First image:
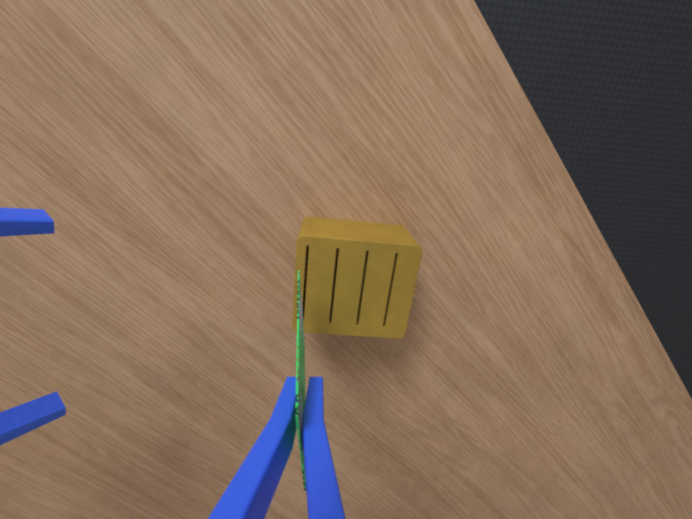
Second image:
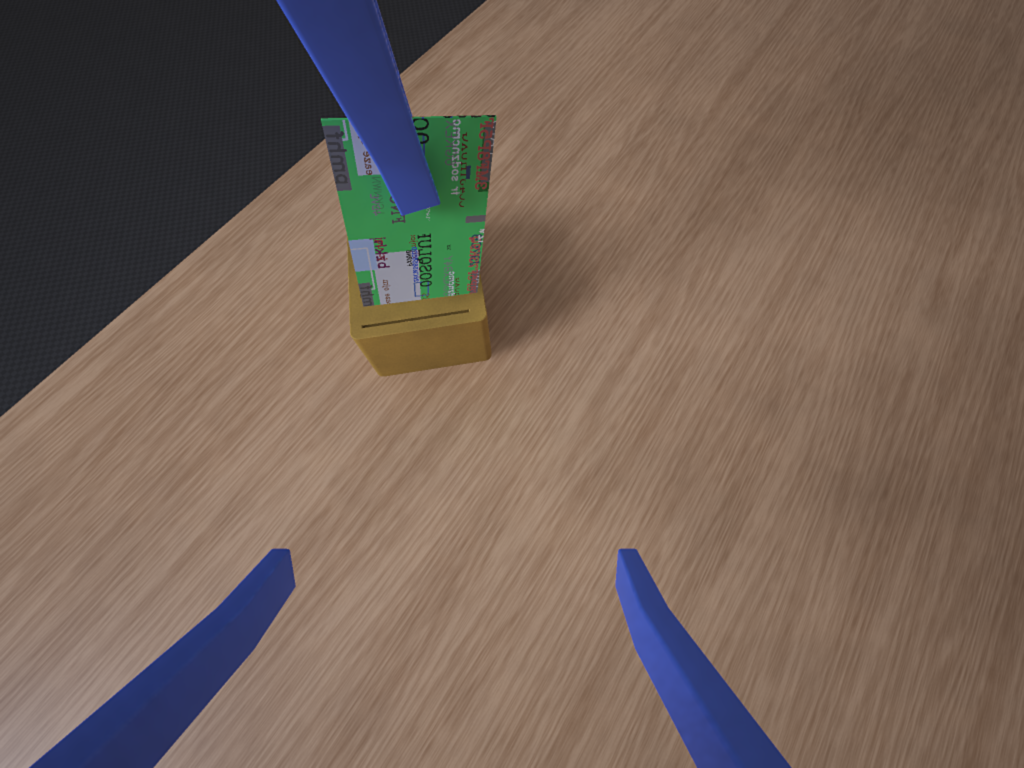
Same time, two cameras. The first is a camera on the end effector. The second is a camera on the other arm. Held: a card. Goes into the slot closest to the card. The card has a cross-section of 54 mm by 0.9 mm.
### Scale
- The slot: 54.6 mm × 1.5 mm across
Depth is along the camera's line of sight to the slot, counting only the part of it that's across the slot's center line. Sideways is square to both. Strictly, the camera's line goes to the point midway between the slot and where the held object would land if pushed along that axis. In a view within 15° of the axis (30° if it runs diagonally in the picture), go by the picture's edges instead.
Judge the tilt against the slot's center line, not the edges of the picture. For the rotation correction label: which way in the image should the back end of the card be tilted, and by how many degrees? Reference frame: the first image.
Left, 6°
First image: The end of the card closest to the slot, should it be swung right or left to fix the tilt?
It should be swung right.
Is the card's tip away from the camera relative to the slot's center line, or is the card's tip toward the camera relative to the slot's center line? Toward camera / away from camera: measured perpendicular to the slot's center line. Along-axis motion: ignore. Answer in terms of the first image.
away
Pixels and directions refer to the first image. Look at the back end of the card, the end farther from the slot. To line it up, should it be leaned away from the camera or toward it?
Toward it
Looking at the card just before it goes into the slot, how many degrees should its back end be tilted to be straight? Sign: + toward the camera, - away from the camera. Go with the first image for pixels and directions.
+9°
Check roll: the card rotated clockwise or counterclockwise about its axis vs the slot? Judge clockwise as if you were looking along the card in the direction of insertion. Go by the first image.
counterclockwise
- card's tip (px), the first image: (301, 307)
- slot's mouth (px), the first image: (305, 285)
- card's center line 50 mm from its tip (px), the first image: (301, 377)
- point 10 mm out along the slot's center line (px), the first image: (303, 293)
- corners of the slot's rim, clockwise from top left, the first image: (306, 247), (308, 247), (303, 320), (301, 320)
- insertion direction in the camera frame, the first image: [-0.04, -0.37, 0.93]
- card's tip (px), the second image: (422, 298)
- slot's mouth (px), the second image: (416, 318)
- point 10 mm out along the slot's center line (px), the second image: (411, 307)
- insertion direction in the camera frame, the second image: [0.01, 0.39, 0.92]
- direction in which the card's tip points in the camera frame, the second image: [-0.14, 0.49, 0.86]
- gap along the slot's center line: 0.017 m
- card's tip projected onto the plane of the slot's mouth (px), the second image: (428, 317)
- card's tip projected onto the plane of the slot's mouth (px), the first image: (303, 294)
